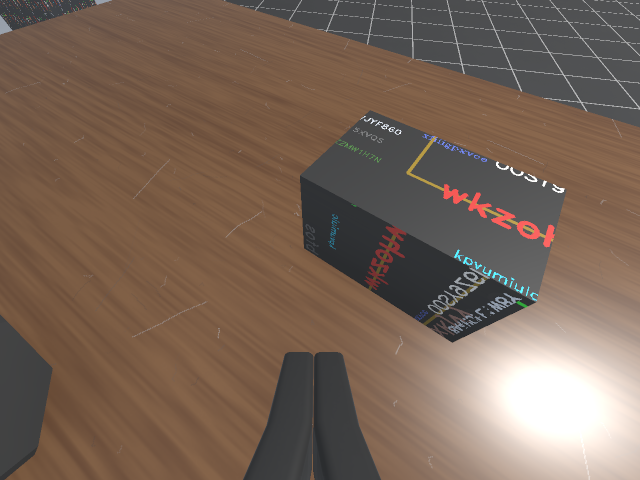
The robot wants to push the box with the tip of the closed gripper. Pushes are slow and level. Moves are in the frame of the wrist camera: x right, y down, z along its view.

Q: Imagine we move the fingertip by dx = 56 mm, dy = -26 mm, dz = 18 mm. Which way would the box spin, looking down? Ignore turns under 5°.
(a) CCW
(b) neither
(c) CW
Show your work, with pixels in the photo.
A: The push goes from (313, 377) to (451, 290).
In the photo, it goes mostly right.
The center of mass is at (410, 224). Projected to the push's height, it's at (402, 239).
The push's line passes below the center of mass.
Pushing right, below the center of mass, turns it counterclockwise.
Answer: a

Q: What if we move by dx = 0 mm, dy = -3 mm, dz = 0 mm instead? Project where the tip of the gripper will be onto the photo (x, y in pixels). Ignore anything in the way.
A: (313, 367)

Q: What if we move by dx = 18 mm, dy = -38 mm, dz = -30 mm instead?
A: (388, 279)

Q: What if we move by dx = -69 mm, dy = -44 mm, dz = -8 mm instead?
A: (93, 249)

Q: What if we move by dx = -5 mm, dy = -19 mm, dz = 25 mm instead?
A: (304, 304)
